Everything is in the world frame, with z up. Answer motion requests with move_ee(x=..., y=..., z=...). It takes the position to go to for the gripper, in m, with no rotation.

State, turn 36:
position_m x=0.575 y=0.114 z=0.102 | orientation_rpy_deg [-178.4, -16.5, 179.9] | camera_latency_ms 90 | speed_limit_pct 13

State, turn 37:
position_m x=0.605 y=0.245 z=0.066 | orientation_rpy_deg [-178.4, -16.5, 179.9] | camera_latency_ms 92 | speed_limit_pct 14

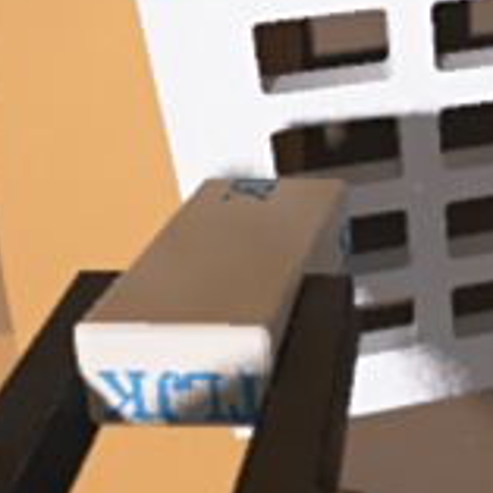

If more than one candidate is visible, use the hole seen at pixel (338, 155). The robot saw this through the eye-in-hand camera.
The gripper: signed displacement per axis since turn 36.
x=0.030 y=0.131 z=-0.036
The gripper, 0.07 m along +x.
move_ee(x=0.675, y=0.245, z=0.066)
